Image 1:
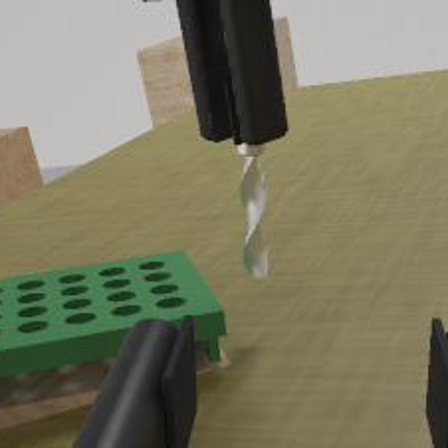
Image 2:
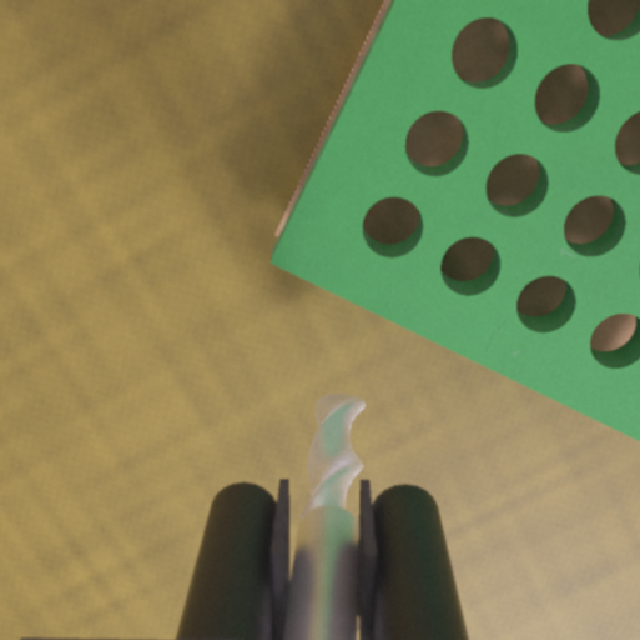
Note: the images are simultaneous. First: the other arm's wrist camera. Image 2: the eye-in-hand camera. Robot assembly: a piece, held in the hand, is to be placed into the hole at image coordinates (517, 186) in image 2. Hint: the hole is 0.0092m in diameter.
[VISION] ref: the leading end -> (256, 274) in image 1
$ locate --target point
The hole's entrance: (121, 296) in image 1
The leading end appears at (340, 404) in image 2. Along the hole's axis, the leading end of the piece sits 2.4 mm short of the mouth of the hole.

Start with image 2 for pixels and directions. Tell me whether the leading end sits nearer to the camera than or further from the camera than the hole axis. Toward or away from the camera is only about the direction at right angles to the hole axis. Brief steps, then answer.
Image 2: leading end at (340, 404), hole at (517, 186)
Image 1: leading end at (256, 274), hole at (121, 296)
Let g be the gap along the axis, d the offset away from image 2's camera, and s the offset to the right in image 2
s ≈ -34.2 mm
In image 2 it looks 9.4 mm out along the axis: 0.26 g + 0.88 d + 0.4 s = 9.4
In image 1 it looks 0.5 mm out along the axis: 0.95 g + 0.23 d + 0.22 s = 0.5
Solving: g = 2.3 mm, d = 25.6 mm
So: Further
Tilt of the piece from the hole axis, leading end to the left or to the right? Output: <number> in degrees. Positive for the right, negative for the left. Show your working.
Leading end at (340, 404)
50 mm back along its center line: (324, 584)
If it were straight, that would be at (342, 573)
The difference has a component of 20.7 px to the left
At about 8.35 px/mm, that's 20.7 / 8.35 = 2.5 mm
Its tail end leans asin(2.5 / 50) = 3° that way, so its leading end points to the right
So: 3
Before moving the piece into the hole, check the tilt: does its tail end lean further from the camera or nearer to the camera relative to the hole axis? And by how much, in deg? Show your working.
If it were straight, the piece would be seen about 23° from end-on
It's seen about 25° from end-on
Its tail end leans 25 - 23 = 2° further from the camera, so its leading end points nearer to the camera
So: Further, 2 deg
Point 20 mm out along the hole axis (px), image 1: (111, 234)
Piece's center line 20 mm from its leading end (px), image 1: (253, 212)
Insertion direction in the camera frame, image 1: [0.08, 0.93, 0.36]
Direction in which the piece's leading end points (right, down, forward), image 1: [0.03, 0.93, 0.37]
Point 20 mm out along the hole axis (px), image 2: (541, 218)
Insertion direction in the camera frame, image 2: [0.03, -0.46, 0.89]
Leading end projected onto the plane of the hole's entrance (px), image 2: (340, 398)
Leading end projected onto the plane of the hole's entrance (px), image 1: (257, 281)
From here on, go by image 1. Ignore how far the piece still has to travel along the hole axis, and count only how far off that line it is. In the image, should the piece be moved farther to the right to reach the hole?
No
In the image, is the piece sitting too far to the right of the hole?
Yes
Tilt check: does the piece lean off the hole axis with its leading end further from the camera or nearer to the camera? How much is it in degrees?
Further, 1 deg
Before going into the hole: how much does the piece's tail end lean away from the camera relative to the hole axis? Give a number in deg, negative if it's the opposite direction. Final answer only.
-1
